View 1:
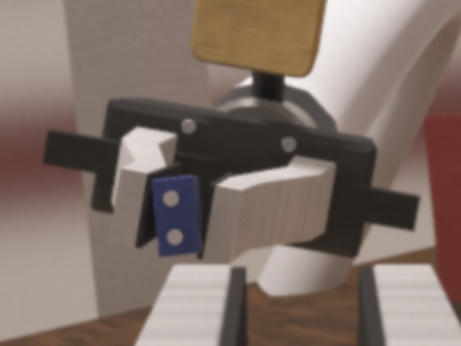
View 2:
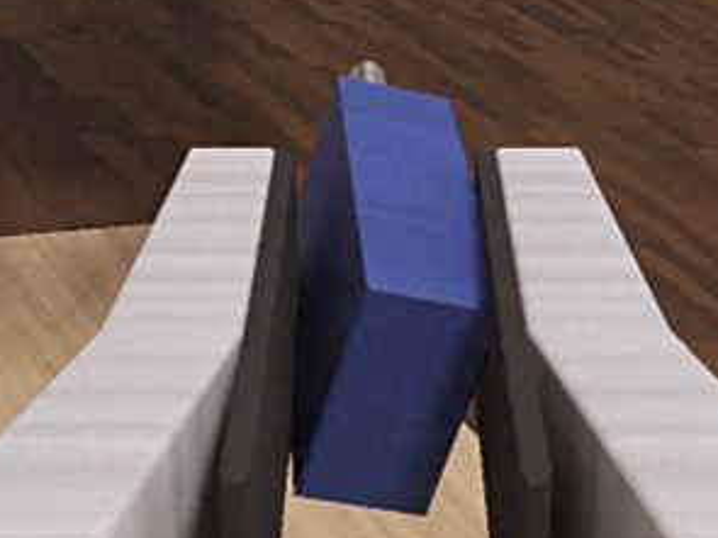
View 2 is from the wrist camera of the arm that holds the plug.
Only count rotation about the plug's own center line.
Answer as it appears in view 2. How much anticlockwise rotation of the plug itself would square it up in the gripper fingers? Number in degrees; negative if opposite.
16.5
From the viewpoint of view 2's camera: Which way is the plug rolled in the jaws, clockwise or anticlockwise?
Clockwise
